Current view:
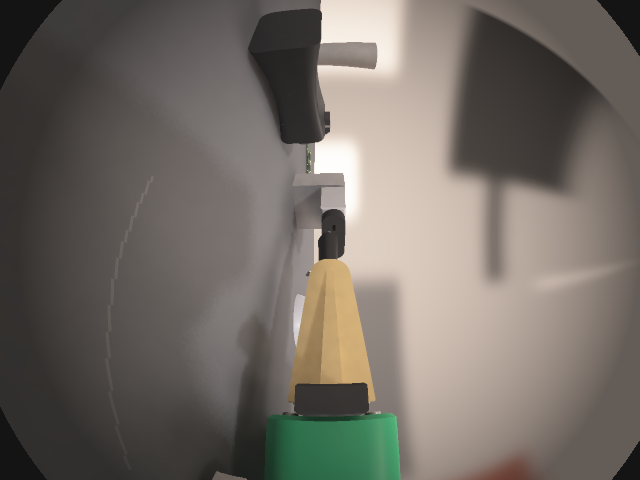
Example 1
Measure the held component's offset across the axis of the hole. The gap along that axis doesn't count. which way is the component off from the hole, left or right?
left

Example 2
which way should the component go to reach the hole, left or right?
right

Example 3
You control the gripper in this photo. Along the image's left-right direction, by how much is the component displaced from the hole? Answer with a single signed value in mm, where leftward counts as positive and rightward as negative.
+3.9 mm
